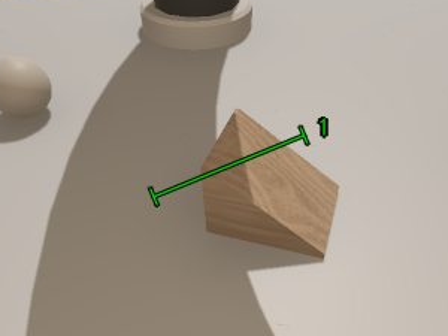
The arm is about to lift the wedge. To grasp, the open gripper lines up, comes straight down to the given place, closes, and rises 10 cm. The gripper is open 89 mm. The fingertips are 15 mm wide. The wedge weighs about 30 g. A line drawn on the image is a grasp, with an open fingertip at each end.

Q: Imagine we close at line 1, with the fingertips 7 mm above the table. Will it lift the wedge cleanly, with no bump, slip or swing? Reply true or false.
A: false
